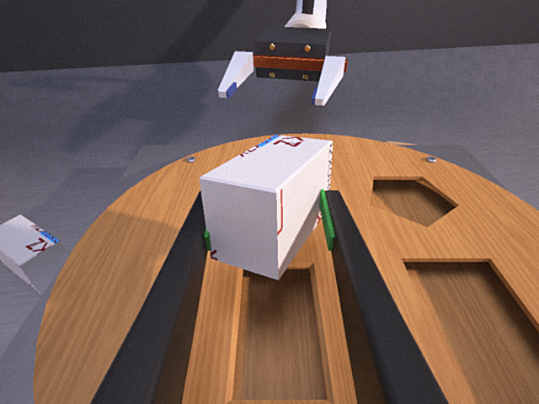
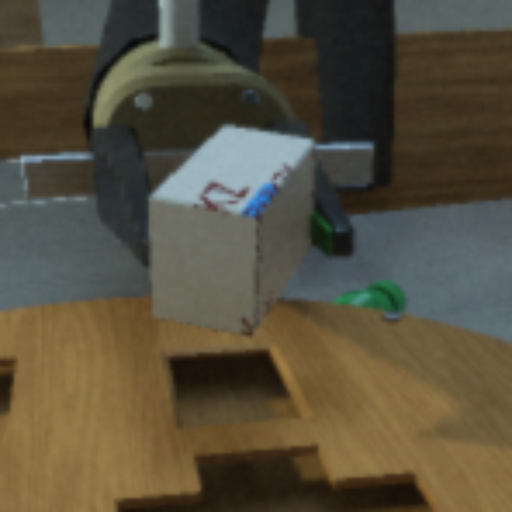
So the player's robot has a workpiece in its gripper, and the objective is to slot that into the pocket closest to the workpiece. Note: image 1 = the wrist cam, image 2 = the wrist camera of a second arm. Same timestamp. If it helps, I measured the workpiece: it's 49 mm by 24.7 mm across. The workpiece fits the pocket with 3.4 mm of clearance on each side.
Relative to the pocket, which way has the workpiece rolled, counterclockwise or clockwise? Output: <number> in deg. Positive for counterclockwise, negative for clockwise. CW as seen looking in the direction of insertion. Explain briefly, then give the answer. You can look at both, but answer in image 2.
Across its leading end, its midline runs from (192, 275) to (280, 292)
Matched to the pocket, that would run from (189, 285) to (282, 282)
So it's rolled about 27° clockwise
Final answer: -27
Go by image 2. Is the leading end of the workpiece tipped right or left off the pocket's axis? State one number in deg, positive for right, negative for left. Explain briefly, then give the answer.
Leading end at (236, 283)
20 mm back along its center line: (237, 206)
If it were straight, that would be at (233, 201)
The difference has a component of 4.4 px right
At about 4.18 px/mm, that's 4.4 / 4.18 = 1.1 mm
Its tail end leans asin(1.1 / 20) = 3° that way, so its leading end points left
Final answer: -3
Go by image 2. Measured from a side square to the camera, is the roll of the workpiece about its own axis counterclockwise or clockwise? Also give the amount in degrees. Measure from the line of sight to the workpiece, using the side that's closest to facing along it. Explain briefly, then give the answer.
Across its leading end, its midline runs from (192, 275) to (280, 292)
Square to the camera, that would run from (189, 282) to (282, 285)
So it's rolled about 18° clockwise
Final answer: clockwise, 18 degrees
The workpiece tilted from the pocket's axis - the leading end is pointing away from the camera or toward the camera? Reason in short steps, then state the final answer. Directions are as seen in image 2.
If it were straight, the workpiece would be seen about 74° from end-on
It's seen about 63° from end-on
Its tail end leans 74 - 63 = 11° toward the camera, so its leading end points away from the camera
Final answer: away
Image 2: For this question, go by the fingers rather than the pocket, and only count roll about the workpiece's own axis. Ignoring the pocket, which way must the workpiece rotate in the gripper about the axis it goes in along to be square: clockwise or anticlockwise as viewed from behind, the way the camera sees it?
anticlockwise
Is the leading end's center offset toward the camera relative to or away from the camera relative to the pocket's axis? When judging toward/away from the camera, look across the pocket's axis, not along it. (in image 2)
toward
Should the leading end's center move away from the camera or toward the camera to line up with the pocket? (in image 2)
away
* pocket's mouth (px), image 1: (277, 320)
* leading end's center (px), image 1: (276, 231)
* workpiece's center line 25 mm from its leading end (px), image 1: (275, 169)
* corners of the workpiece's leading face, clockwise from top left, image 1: (213, 259), (276, 200), (326, 210), (277, 279)
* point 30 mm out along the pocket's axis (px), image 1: (279, 270)
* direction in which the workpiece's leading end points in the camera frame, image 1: [0.03, 0.89, 0.45]
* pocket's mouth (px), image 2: (230, 381)
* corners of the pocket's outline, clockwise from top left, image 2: (166, 351), (269, 344), (304, 414), (183, 424)
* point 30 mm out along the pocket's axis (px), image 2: (226, 274)
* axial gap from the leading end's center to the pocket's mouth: 32.2 mm
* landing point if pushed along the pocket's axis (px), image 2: (240, 403)
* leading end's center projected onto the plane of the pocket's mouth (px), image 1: (275, 285)
